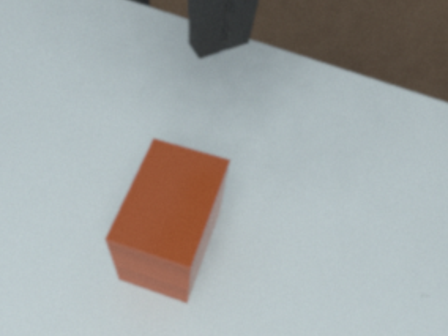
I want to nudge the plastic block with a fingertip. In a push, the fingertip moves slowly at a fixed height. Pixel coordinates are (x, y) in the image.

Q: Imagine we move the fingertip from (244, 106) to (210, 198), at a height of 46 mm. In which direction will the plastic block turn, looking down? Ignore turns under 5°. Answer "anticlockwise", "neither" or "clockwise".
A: clockwise
